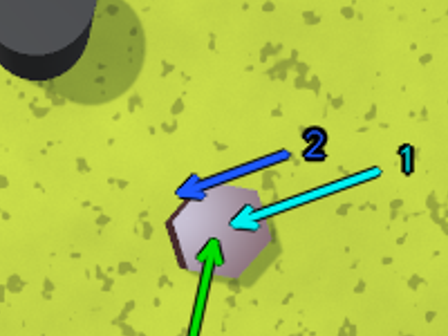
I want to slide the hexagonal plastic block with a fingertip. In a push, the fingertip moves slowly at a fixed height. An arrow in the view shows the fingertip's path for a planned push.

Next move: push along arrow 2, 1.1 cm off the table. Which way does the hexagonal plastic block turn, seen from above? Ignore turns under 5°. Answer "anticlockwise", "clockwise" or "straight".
anticlockwise
